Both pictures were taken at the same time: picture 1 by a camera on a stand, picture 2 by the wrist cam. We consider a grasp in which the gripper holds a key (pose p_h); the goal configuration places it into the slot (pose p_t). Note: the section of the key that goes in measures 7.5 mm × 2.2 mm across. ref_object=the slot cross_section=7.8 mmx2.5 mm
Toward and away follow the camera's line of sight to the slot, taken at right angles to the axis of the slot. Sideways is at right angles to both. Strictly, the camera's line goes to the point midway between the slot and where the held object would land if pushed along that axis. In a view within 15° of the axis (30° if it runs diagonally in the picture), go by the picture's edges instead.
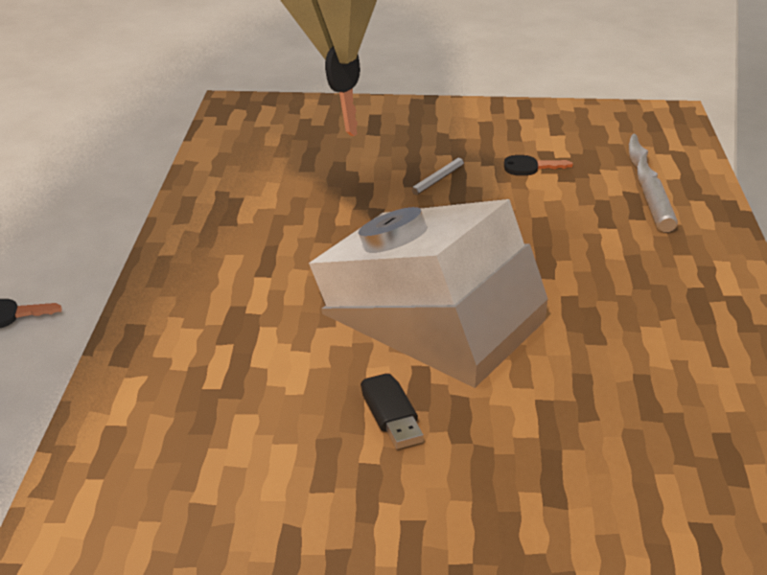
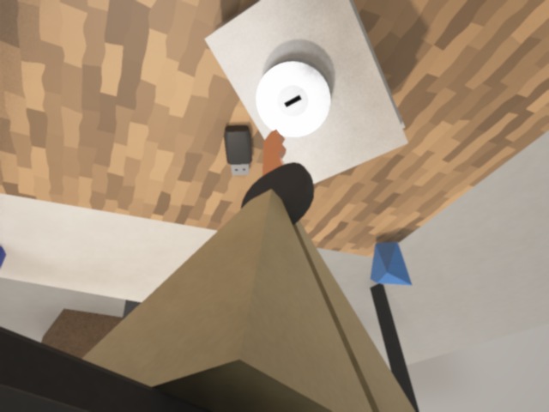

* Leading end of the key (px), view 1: (353, 134)
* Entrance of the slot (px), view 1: (389, 221)
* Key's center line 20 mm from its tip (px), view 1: (346, 92)
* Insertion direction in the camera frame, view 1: [0.34, 0.88, 0.32]
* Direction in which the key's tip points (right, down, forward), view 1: [0.14, 0.87, 0.48]
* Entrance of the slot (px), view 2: (292, 101)
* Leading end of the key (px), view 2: (275, 132)
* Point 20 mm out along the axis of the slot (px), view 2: (287, 115)
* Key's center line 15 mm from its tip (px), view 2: (275, 160)
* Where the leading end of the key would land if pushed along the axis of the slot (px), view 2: (290, 97)
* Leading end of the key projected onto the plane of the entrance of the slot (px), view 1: (386, 221)
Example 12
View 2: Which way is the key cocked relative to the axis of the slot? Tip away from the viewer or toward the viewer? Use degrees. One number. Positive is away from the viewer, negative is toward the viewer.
-9
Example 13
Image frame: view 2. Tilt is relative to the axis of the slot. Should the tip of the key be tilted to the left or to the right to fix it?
The tip should be tilted to the right.
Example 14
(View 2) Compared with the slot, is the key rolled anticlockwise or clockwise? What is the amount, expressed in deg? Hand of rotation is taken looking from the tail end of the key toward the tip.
4° anticlockwise
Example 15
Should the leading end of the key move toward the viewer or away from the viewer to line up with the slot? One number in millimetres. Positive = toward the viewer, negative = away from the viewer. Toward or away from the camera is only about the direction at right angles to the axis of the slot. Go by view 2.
-1.1
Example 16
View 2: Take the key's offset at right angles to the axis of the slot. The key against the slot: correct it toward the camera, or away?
away
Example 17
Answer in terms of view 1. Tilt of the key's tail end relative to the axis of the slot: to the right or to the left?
Right
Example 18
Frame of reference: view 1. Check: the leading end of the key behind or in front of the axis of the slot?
Behind
